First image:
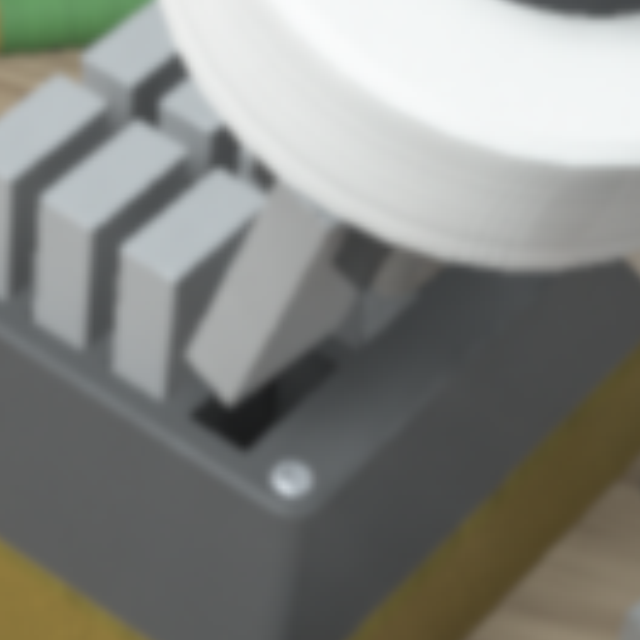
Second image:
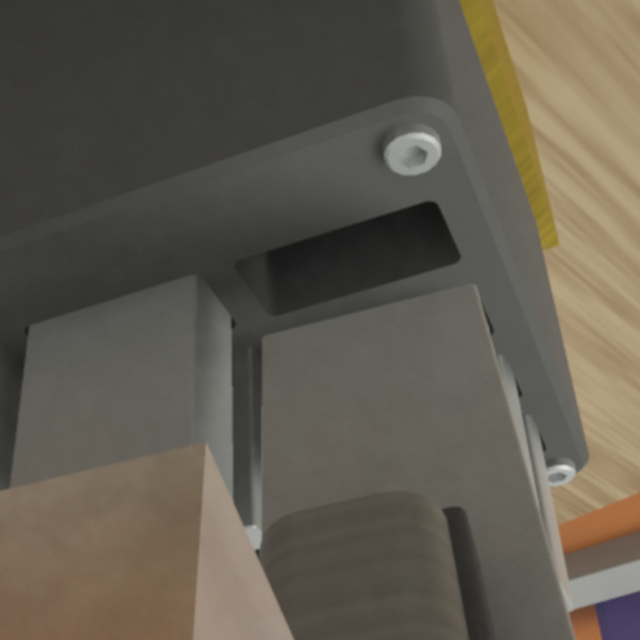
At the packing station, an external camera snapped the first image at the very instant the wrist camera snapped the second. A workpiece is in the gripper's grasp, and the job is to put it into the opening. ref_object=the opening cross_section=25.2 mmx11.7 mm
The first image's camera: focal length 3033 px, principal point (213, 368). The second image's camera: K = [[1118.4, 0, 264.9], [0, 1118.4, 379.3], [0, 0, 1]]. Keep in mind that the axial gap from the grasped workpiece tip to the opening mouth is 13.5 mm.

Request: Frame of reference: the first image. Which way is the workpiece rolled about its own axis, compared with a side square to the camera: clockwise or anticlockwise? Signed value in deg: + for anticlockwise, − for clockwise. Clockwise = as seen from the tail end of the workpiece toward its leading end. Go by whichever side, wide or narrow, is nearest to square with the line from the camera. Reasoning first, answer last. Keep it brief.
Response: Across its leading end, its midline runs from (240, 315) to (285, 365)
Square to the camera, that would run from (232, 323) to (293, 357)
So it's rolled about 21° clockwise
=> -21
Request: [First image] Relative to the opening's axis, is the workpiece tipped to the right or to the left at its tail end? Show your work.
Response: Leading end at (262, 340)
30 mm back along its center line: (316, 244)
If it were straight, that would be at (282, 198)
The difference has a component of 40.4 px to the right
At about 6.92 px/mm, that's 40.4 / 6.92 = 5.8 mm
Its tail end leans asin(5.8 / 30) = 11° that way, so its leading end points to the left
=> Right
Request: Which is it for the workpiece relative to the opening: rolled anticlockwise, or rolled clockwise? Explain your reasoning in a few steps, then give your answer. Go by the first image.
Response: Across its leading end, its midline runs from (240, 315) to (285, 365)
Matched to the opening, that would run from (237, 317) to (288, 363)
So it's rolled about 7° clockwise
=> Clockwise
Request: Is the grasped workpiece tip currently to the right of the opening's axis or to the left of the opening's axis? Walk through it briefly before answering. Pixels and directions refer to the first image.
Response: Leading end at (262, 340), opening at (264, 390)
Gap along the axis ≈ 13.5 mm
Pushed straight in, it lands at (254, 399)
Its miss has a component of 8.5 px to the left
Scale that way ≈ 6.42 px/mm
Offset = 8.5 / 6.42 = 1.3 mm
=> Left
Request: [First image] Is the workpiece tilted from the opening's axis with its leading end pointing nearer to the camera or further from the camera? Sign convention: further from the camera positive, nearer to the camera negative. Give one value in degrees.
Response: 14
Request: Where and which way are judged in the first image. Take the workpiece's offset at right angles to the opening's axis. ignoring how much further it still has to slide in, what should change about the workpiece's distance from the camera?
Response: make it farther
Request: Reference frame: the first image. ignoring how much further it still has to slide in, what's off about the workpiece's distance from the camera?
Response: it's too close
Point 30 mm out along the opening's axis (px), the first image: (283, 254)
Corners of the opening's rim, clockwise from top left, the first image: (185, 416), (283, 329), (342, 365), (245, 454)
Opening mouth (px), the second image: (347, 261)
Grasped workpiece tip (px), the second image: (377, 346)
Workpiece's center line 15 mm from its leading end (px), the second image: (389, 432)
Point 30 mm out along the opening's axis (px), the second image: (367, 480)
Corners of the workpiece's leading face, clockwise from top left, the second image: (260, 335), (475, 281), (492, 357), (287, 406)
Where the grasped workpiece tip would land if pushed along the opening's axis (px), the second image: (367, 255)
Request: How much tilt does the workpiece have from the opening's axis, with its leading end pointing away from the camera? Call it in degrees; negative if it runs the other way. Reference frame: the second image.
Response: 18
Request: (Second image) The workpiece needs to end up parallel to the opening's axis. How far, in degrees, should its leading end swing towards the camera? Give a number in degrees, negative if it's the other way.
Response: 18
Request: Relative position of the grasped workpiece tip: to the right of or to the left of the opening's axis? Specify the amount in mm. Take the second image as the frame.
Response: 2.4 mm right
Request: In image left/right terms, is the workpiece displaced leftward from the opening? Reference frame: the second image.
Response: No
